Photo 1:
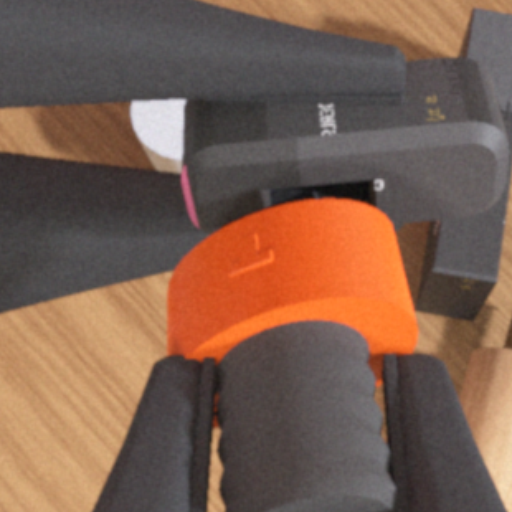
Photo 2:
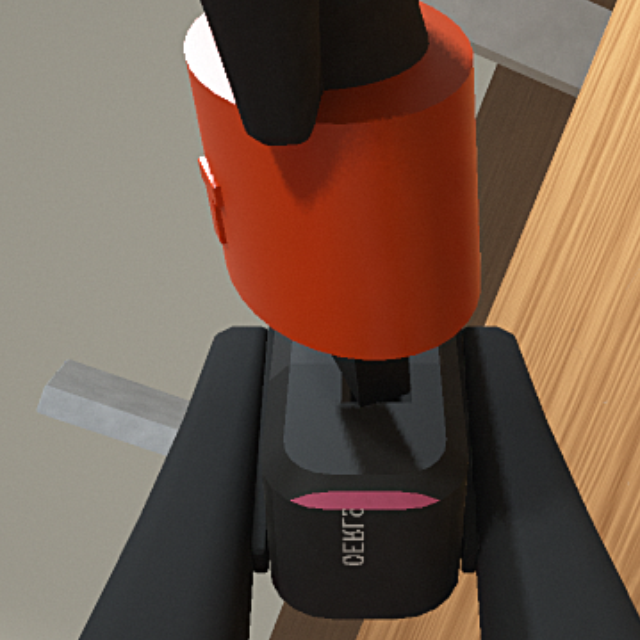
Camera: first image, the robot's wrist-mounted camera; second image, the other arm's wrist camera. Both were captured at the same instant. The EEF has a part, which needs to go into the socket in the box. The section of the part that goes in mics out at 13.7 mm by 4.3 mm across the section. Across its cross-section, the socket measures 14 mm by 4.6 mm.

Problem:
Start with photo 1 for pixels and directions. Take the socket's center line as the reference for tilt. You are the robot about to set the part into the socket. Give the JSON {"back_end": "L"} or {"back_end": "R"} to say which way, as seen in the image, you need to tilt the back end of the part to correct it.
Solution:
{"back_end": "L"}
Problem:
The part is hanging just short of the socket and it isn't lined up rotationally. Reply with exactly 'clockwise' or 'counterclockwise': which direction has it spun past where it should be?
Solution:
counterclockwise
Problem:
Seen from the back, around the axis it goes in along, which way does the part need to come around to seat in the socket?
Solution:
Clockwise
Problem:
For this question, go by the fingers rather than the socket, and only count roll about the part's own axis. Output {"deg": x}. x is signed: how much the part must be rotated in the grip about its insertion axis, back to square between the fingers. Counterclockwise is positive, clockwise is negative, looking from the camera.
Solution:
{"deg": -24}
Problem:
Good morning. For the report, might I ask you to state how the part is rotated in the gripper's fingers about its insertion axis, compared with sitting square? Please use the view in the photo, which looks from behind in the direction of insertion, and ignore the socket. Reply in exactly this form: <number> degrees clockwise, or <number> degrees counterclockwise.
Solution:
24 degrees counterclockwise
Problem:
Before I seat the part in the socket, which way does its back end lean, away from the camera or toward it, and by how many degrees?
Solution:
Toward the camera, by 5 degrees.
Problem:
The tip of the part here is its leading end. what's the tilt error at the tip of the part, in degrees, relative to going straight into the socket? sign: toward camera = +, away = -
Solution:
-5°
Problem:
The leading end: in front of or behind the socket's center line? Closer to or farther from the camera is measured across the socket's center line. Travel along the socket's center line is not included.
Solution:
In front
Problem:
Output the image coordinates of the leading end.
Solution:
[273, 217]
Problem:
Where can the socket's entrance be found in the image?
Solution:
[320, 201]
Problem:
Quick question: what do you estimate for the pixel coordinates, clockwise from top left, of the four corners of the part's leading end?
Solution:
[223, 225], [311, 188], [323, 210], [236, 245]
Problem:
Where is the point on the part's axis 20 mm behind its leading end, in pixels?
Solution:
[285, 322]
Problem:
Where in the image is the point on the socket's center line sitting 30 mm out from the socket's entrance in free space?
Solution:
[336, 375]
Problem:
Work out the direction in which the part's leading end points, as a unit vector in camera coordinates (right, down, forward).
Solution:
[-0.11, -0.73, 0.67]
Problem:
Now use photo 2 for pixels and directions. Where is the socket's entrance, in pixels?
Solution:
[375, 347]
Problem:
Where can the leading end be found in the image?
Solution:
[359, 358]
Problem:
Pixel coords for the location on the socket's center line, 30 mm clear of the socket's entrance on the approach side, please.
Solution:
[378, 31]
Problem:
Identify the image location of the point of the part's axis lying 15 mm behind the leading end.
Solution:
[340, 200]
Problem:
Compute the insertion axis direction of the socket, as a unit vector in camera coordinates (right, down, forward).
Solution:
[0.00, 0.78, 0.63]
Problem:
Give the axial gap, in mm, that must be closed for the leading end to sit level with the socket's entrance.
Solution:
3.9 mm
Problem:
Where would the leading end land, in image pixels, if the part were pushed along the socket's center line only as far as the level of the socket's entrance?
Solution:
[359, 393]
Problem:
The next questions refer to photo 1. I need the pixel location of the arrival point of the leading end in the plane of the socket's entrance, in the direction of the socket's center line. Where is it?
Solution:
[272, 197]
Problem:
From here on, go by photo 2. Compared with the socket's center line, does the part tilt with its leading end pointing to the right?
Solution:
Yes
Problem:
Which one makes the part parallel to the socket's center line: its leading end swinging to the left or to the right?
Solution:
Left
